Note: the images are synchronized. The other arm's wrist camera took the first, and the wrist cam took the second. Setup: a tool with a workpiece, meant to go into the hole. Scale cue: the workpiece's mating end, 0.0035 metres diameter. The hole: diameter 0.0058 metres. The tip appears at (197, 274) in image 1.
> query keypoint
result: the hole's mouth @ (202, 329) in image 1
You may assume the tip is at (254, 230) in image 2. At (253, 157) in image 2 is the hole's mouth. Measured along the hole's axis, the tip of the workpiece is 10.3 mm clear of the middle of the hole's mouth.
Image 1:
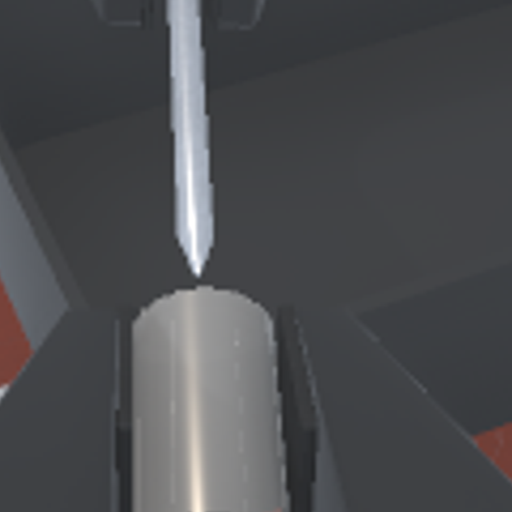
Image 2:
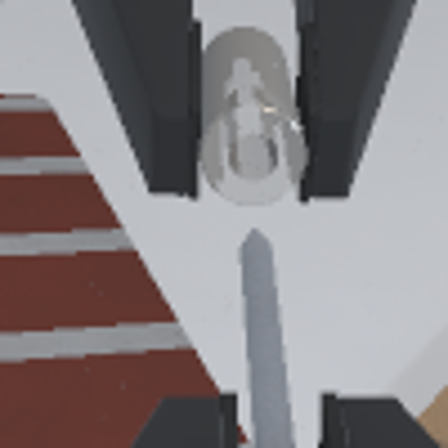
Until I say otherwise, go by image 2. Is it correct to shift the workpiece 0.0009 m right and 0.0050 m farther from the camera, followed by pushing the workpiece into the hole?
Not yet. That move goes the wrong way. Tilt the workpiece's rear end 4° closer to the camera, pivoting on its tip. Move the workpiece 0.0009 m right and 0.0050 m closer to the camera. Then slide it straight in.
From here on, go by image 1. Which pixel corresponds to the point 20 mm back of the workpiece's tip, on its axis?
(190, 136)
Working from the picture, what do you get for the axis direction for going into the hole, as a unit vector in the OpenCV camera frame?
[0.00, 0.75, -0.66]
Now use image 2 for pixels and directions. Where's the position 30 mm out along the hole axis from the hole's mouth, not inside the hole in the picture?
(265, 253)
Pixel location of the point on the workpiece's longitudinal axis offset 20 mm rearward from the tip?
(262, 314)
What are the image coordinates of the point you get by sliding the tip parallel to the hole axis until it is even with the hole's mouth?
(250, 198)
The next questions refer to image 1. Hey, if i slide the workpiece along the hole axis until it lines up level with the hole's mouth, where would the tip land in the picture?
(201, 363)
